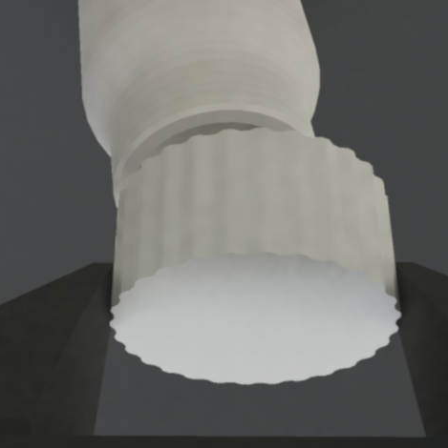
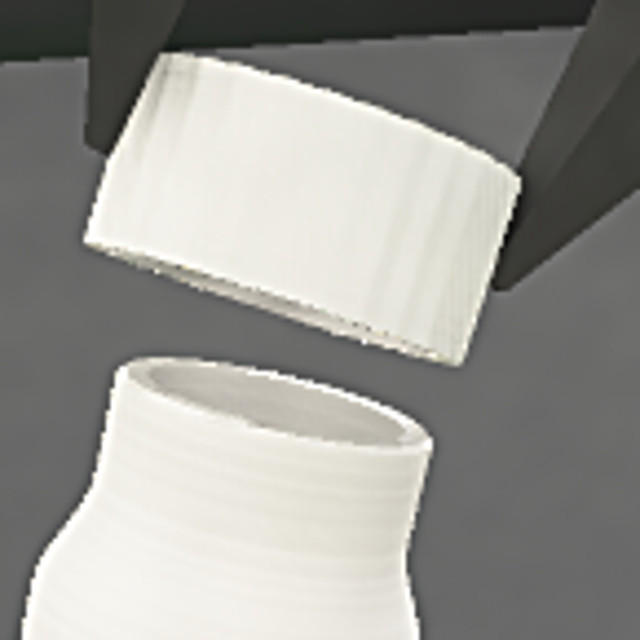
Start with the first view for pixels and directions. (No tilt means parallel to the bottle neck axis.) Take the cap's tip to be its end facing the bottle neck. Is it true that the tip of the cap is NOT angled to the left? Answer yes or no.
yes

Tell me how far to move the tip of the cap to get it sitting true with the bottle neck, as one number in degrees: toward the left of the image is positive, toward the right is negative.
8°

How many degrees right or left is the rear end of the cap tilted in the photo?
8° left.

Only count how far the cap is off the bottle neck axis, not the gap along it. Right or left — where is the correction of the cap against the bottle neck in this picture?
Left

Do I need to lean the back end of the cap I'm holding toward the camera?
Yes.

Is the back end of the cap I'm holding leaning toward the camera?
No.

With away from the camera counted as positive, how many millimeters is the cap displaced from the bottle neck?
-4.5 mm
